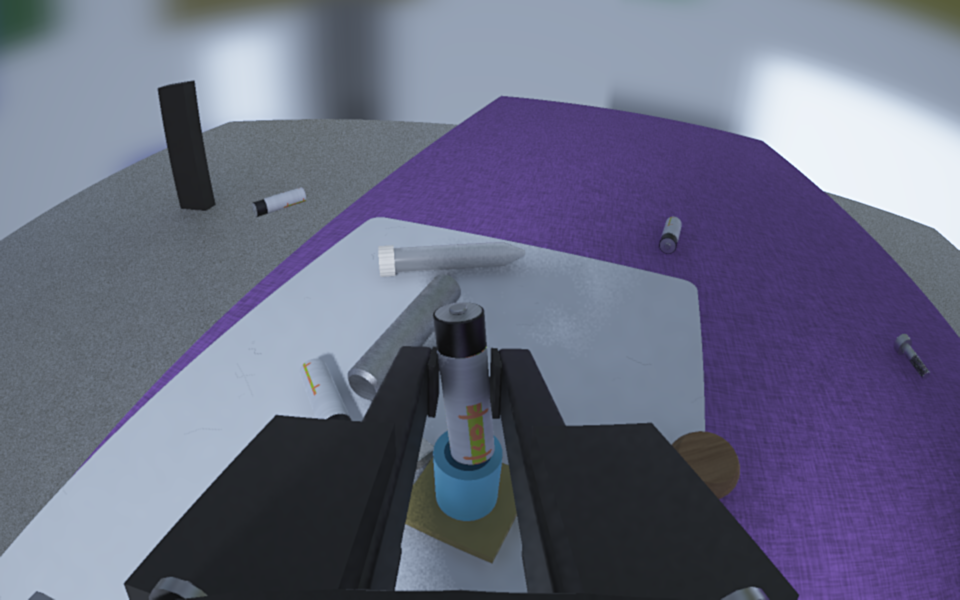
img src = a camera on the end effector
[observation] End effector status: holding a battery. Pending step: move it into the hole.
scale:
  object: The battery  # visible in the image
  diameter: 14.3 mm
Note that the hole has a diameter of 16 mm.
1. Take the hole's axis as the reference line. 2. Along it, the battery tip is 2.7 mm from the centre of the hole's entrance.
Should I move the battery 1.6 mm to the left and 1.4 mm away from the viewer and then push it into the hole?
Not yet. Swing the battery's tail end 6° to the right and 12° toward the viewer, pivoting on its leading end. Then make that move, and push it straight in.

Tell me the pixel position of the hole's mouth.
(467,451)

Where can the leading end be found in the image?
(472,450)

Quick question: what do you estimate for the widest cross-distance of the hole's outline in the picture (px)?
48

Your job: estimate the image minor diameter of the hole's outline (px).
37

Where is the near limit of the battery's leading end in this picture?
(471,465)

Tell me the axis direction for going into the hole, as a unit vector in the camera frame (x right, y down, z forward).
[-0.04, 0.82, 0.56]

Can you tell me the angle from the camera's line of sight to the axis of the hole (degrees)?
37

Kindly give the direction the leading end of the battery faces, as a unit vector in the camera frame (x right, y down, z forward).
[0.07, 0.92, 0.38]

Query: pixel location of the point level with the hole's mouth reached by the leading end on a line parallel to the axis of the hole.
(472,455)

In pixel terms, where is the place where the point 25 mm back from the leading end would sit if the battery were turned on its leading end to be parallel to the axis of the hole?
(474,399)

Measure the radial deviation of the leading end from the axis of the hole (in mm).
2.1
